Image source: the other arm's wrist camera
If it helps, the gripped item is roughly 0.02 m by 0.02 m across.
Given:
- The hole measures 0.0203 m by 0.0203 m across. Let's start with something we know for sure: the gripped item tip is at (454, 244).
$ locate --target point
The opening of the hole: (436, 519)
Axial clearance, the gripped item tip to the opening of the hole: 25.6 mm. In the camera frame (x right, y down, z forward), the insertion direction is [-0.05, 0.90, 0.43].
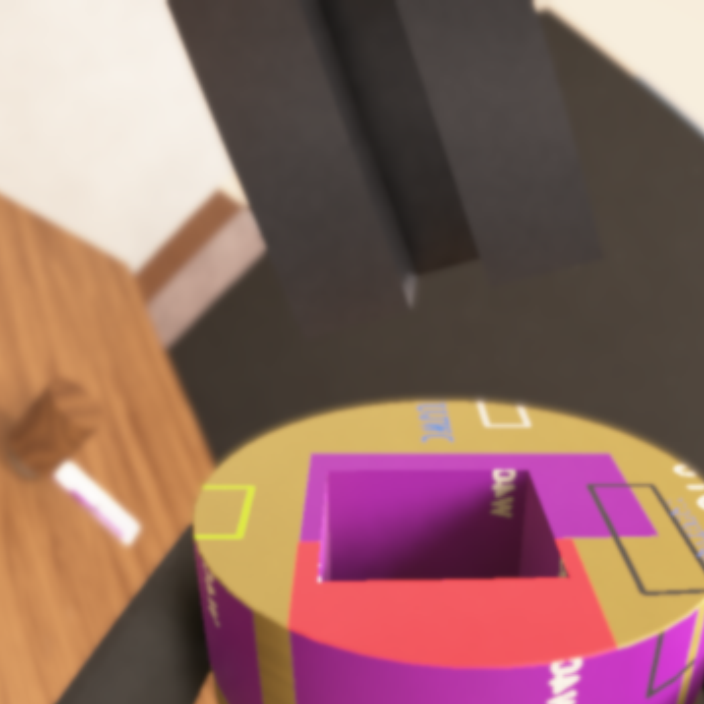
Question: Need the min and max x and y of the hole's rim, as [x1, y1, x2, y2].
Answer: [317, 469, 570, 581]
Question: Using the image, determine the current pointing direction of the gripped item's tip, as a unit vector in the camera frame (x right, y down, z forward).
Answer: [0.29, 0.79, 0.55]
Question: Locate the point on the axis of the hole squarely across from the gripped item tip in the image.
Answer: (446, 232)
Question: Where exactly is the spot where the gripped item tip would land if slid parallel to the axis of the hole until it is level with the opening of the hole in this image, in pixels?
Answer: (442, 547)
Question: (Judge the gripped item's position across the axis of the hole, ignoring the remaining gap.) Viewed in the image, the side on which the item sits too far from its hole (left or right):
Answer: Right
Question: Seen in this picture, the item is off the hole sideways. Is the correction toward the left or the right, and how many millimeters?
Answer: Toward the left, 0.6 mm
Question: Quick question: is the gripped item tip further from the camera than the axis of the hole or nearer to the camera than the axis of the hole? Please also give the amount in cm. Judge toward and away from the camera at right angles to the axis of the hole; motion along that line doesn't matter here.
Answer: 0.50 cm nearer
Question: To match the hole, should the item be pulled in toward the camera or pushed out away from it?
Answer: Pushed out
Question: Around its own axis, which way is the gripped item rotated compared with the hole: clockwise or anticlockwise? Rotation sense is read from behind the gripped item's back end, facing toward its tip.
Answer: Clockwise
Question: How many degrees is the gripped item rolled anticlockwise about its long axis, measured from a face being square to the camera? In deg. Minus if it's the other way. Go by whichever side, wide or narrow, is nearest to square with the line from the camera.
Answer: -8
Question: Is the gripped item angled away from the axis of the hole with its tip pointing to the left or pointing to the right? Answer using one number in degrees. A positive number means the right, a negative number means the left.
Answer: 20
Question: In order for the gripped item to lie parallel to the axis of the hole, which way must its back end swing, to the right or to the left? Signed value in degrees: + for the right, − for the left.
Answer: 20
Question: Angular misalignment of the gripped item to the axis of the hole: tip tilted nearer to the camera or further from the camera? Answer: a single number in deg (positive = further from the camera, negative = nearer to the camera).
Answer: 9
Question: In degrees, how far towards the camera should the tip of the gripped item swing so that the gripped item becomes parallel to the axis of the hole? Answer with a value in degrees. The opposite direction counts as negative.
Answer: 9
